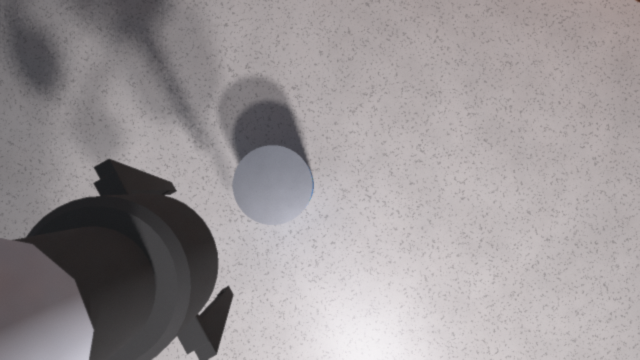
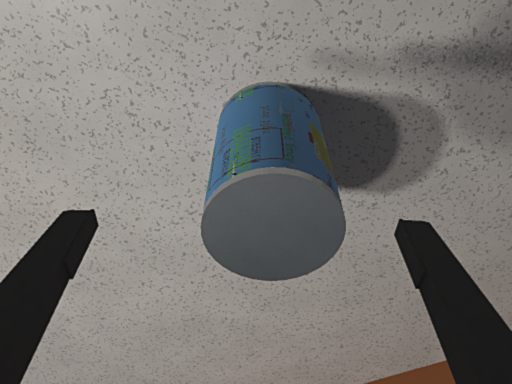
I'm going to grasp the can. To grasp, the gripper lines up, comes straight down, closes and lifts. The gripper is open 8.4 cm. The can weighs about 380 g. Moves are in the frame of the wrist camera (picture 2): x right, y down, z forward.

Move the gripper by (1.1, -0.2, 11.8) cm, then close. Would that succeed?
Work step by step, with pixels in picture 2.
Open fingertips: (198, 200) and (342, 205)
Their height above the table: 8.0 cm
Way in: clear.
The fingers overlap it by 3.0 cm from their tips.
Width at the pads: 7.3 cm
Once gripped, the pads press on it head-on.
Weight: about 380 g
Center of mass: (270, 172), 0.5 cm horizontally from the middle of where it's gripped
The pads can hold that.
Answer: Yes
